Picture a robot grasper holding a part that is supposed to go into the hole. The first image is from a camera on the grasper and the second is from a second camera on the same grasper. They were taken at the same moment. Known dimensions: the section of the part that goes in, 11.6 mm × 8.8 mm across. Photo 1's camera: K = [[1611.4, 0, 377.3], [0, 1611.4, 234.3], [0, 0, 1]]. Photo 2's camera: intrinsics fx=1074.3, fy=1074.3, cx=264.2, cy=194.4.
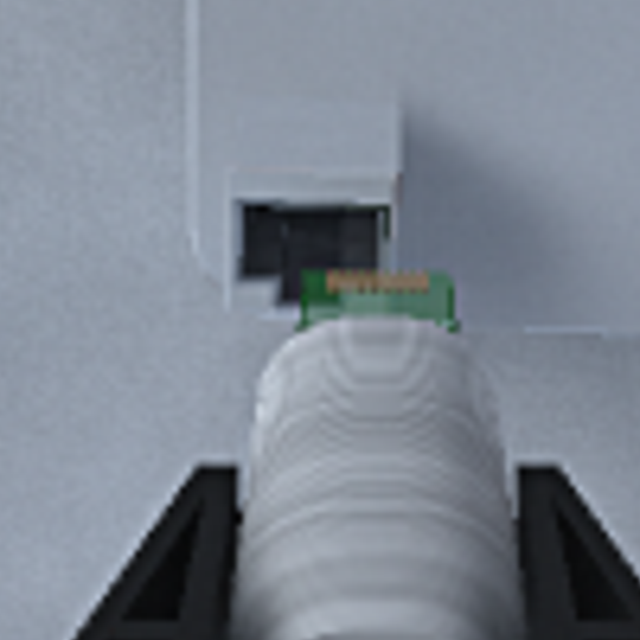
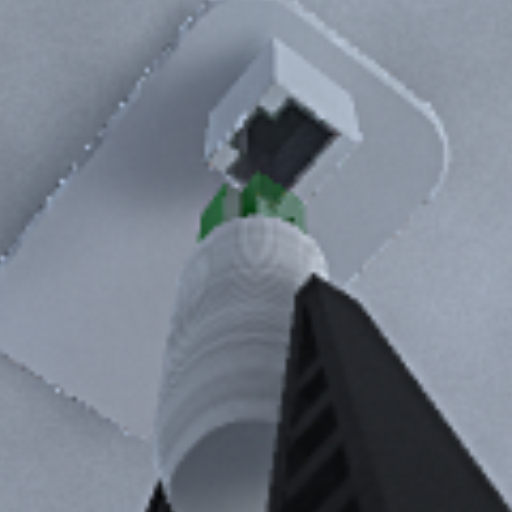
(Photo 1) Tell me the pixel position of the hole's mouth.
x=311, y=244
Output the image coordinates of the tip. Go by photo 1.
x=377, y=306
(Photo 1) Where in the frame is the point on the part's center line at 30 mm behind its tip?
x=377, y=526
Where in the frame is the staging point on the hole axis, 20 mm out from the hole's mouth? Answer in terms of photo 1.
x=301, y=359
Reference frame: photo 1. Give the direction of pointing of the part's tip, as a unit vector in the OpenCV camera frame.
[0.00, -0.42, 0.91]
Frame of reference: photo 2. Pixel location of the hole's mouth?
x=282, y=153
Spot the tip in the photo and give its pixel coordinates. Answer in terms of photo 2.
x=252, y=221
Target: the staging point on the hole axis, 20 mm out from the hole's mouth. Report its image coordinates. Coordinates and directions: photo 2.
x=284, y=223
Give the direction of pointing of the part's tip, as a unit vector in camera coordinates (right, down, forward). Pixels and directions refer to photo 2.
[0.00, -0.42, 0.91]
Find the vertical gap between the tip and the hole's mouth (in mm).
11 mm
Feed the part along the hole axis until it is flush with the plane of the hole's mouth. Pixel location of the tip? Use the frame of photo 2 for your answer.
x=253, y=184
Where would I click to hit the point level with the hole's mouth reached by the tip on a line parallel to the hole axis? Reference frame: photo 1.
x=377, y=249
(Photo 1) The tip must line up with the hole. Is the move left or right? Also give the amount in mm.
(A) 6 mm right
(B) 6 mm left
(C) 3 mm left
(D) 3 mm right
B
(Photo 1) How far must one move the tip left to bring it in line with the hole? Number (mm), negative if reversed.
6
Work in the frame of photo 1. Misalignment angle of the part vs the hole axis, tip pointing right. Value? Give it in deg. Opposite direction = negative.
0.0
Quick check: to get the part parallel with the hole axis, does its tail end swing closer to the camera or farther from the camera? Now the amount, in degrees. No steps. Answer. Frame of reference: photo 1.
0.0°
